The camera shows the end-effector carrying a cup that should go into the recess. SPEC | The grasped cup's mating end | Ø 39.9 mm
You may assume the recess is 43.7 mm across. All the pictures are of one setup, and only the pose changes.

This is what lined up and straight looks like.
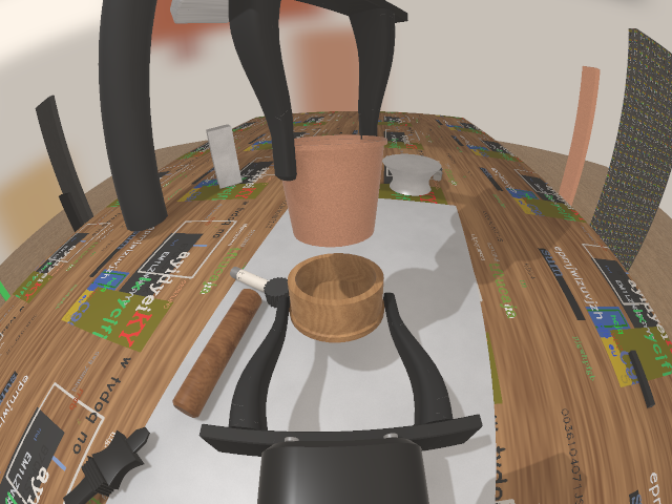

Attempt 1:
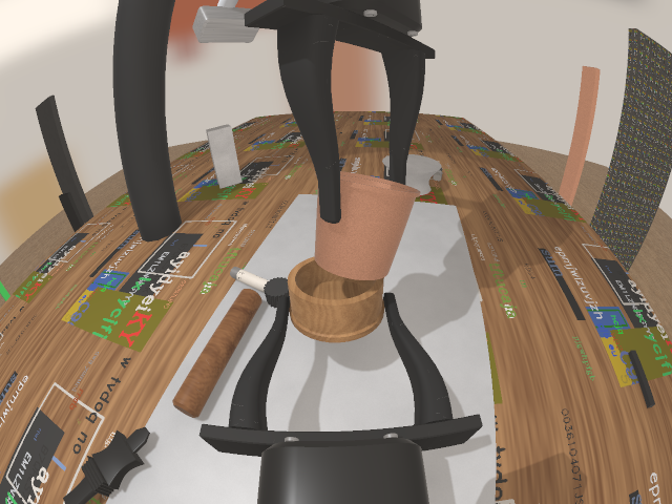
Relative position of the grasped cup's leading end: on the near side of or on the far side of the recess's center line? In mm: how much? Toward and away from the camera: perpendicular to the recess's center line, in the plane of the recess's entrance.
Far side, 1 mm

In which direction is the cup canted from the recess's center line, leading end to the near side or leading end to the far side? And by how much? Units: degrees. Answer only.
Near side, 7 deg

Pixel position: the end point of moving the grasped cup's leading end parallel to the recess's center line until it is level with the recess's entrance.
(352, 274)

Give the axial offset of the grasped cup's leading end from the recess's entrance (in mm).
7 mm

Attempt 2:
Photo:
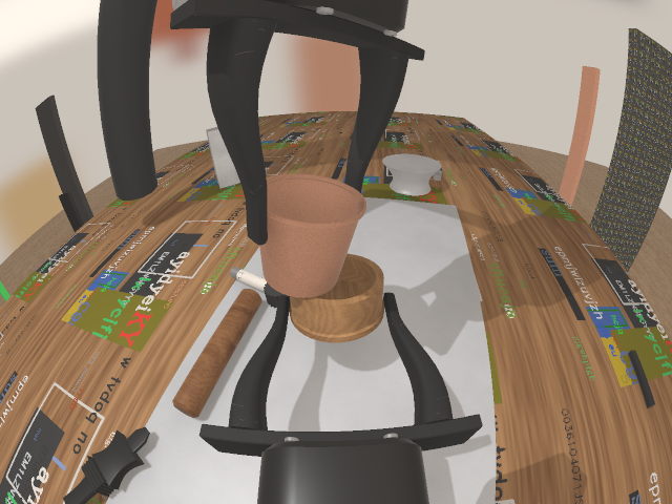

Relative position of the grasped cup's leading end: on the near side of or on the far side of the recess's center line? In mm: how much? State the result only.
Near side, 1 mm

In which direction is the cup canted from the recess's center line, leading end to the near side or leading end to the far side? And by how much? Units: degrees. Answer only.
Far side, 9 deg

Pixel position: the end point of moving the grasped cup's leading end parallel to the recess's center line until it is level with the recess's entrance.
(301, 278)

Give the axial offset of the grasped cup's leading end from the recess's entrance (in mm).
5 mm

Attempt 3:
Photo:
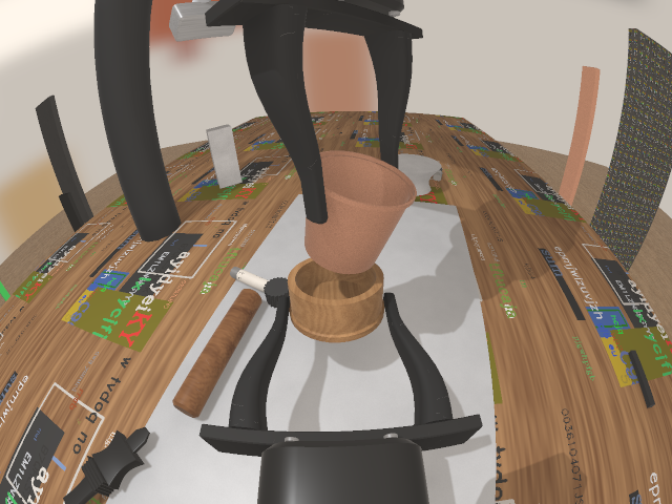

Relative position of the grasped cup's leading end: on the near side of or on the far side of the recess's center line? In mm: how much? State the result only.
Far side, 7 mm

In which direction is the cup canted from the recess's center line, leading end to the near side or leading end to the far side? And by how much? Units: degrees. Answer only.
Far side, 15 deg

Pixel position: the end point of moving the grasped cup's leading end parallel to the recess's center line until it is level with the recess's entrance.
(341, 268)

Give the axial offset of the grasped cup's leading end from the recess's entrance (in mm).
14 mm

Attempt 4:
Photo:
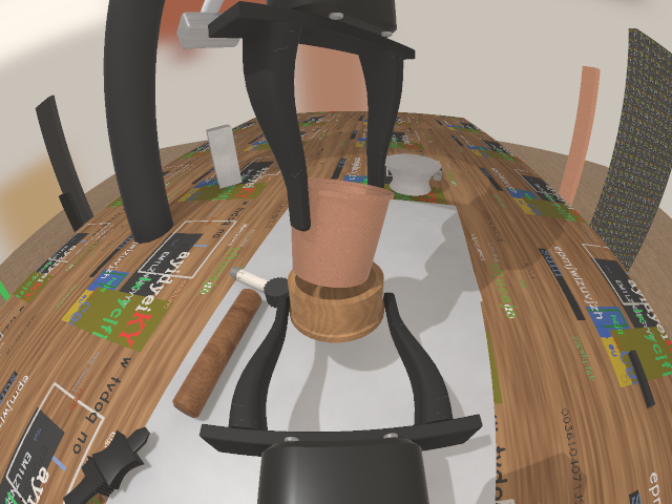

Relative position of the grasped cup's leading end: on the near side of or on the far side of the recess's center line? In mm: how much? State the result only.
Near side, 2 mm

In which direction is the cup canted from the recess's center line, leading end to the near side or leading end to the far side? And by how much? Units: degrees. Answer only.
Near side, 7 deg

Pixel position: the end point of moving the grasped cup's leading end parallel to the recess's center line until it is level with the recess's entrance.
(331, 278)

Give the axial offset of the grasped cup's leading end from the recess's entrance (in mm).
5 mm

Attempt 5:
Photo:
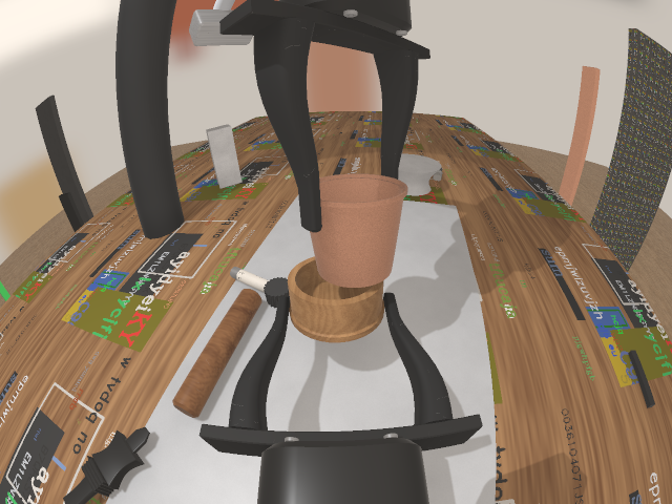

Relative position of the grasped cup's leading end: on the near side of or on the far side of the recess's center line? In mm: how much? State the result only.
Far side, 2 mm

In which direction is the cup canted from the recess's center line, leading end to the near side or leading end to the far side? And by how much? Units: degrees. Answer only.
Far side, 1 deg

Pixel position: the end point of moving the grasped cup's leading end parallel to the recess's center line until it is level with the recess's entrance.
(354, 273)

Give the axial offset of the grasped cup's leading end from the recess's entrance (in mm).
4 mm

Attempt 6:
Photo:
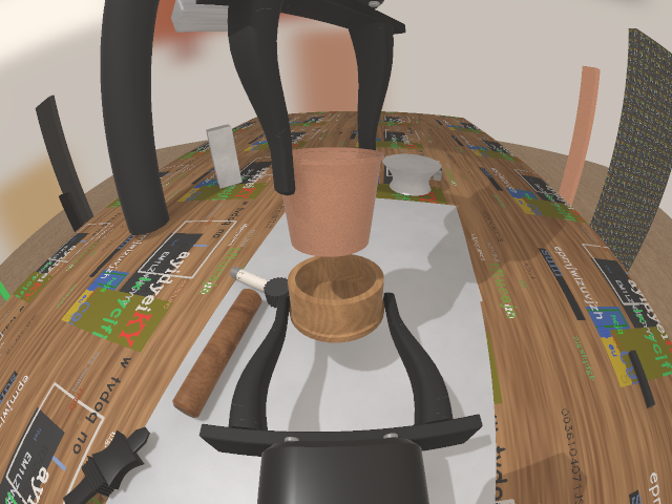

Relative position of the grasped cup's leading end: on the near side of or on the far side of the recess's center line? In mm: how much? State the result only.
Far side, 3 mm

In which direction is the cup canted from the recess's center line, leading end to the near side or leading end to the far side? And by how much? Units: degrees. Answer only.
Near side, 1 deg

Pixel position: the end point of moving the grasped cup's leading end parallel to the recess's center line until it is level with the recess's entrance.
(331, 273)

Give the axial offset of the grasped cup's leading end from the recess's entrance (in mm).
20 mm

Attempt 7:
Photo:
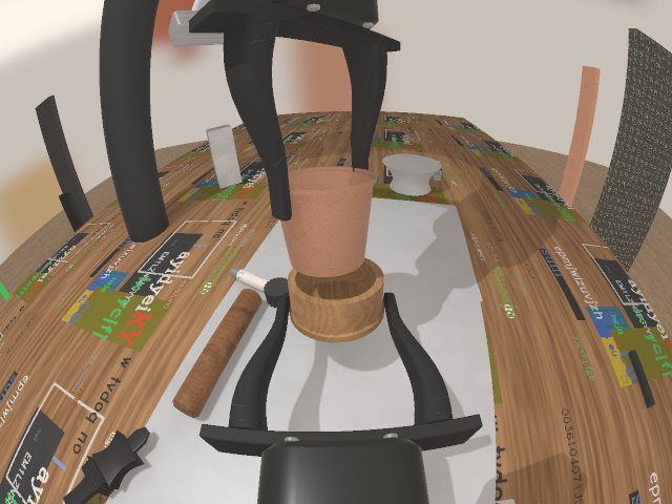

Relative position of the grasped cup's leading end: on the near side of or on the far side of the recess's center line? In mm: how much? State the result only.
Far side, 4 mm

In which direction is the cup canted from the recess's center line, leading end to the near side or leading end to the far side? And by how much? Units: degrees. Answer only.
0 deg

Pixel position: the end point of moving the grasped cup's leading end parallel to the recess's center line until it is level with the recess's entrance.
(328, 271)

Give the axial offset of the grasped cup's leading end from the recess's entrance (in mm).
9 mm
